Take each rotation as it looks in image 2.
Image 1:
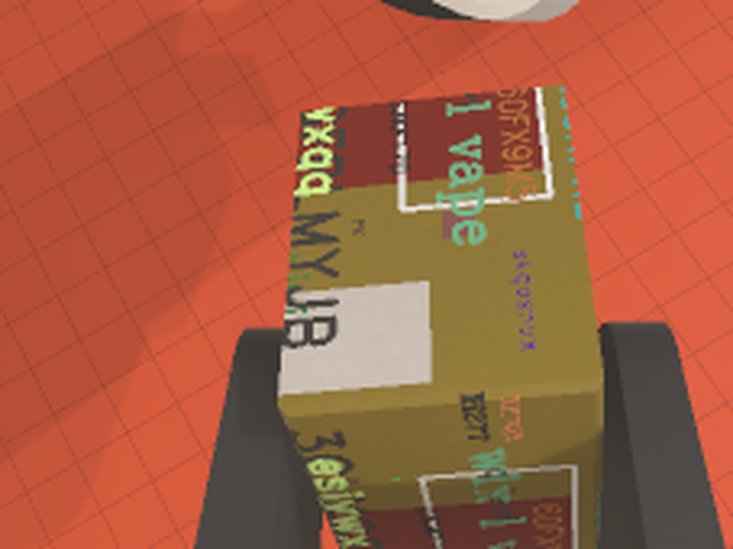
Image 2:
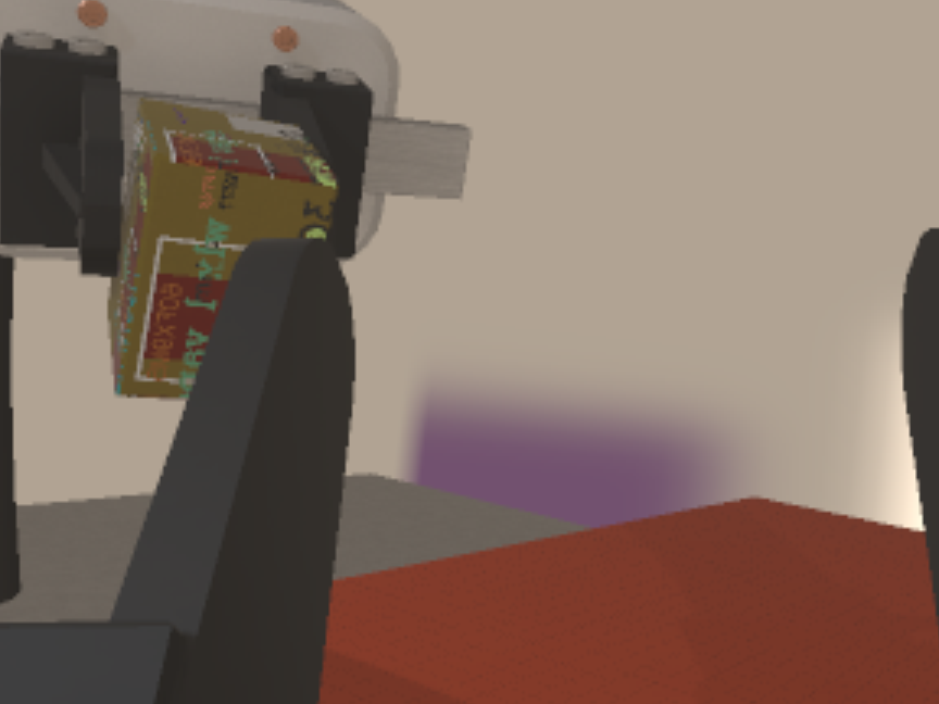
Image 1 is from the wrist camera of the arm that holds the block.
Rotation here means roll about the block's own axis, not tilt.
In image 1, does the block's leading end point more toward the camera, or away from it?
Away
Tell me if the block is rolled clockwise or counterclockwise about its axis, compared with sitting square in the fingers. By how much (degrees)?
Clockwise, 5 deg
